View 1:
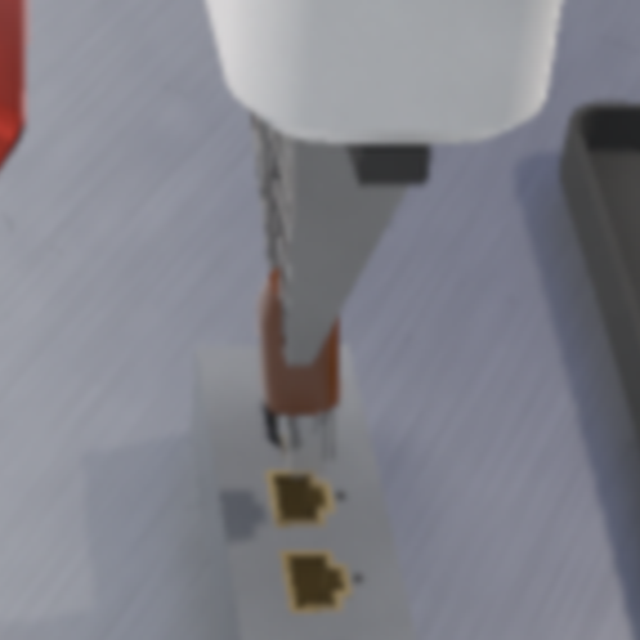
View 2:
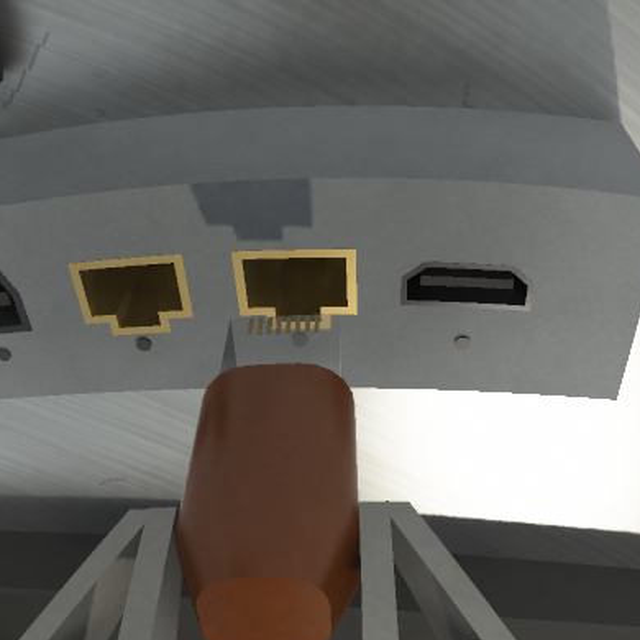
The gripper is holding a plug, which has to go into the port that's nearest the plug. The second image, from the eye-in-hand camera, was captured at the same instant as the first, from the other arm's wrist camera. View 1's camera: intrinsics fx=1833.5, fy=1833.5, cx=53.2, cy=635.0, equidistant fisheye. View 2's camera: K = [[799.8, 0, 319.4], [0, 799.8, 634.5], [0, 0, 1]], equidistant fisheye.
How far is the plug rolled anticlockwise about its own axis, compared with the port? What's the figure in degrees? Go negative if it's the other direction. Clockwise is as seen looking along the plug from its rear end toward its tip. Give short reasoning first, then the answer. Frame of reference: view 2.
Across its tip, its midline runs from (234, 343) to (340, 338)
Matched to the port, that would run from (234, 343) to (340, 338)
So it's rolled about 0°
So: 0
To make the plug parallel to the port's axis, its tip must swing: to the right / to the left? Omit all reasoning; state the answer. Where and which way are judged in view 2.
Right
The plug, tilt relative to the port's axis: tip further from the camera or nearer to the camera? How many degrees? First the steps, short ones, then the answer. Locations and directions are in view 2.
If it were straight, the plug would be seen about 37° from end-on
It's seen about 31° from end-on
Its rear end leans 37 - 31 = 6° nearer to the camera, so its tip points further from the camera
So: Further, 6°
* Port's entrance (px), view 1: (295, 497)
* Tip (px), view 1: (302, 454)
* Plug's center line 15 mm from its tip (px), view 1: (301, 391)
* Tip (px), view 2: (286, 340)
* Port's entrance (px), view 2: (295, 282)
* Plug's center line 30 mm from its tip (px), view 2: (271, 530)
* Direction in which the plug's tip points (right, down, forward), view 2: [0.01, -0.79, 0.62]
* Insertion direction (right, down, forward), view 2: [0.06, -0.85, 0.53]
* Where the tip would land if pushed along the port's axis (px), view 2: (295, 284)
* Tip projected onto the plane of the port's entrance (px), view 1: (296, 497)
